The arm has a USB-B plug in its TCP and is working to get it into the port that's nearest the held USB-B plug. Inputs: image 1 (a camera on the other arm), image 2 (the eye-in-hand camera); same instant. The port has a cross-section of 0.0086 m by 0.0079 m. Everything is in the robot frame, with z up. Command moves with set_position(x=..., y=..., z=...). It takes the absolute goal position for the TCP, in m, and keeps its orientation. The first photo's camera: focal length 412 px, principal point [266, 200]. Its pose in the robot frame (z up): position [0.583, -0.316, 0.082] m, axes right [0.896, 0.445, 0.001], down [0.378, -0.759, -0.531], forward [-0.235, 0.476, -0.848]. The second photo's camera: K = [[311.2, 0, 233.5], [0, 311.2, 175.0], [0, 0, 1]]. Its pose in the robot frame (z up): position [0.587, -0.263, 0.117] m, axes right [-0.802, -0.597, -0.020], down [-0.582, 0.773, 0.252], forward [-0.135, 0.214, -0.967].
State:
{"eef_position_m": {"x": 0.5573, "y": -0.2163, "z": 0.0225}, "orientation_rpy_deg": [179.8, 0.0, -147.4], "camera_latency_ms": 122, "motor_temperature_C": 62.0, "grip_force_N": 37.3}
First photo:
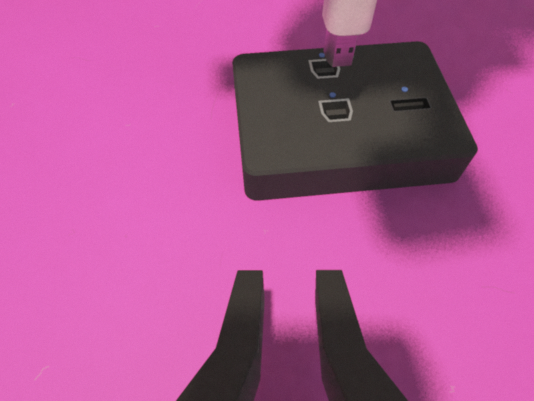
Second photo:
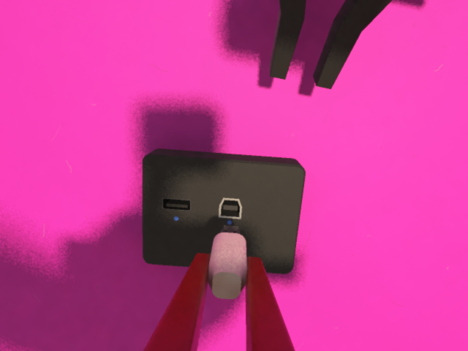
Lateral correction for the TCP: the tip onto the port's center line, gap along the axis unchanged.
set_position(x=0.5604, y=-0.2198, z=0.0225)
